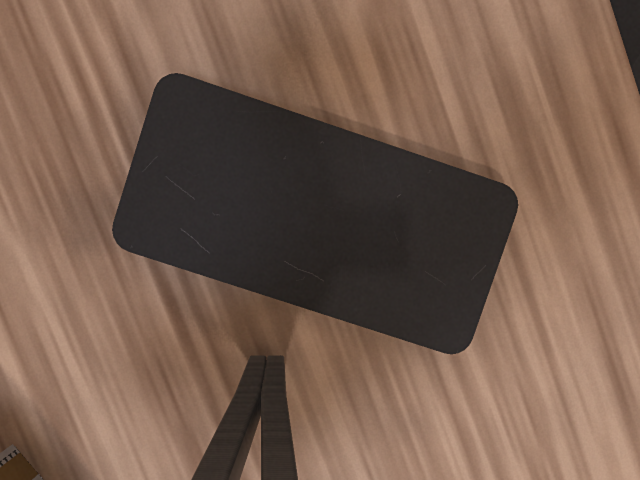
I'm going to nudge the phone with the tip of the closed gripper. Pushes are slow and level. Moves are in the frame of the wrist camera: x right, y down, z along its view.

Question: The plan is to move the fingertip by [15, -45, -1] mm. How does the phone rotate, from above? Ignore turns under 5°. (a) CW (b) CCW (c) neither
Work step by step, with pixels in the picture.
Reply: The push goes from [267, 367] to [303, 257].
In the picture, it goes mostly up.
The center of mass is at [317, 217].
The push's line passes through the center of mass.
Pushing up, through the center of mass, slides it with almost no turn.
Answer: c

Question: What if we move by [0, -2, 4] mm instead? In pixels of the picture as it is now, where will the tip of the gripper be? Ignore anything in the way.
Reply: [268, 358]

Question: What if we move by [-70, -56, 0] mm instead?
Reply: [96, 230]
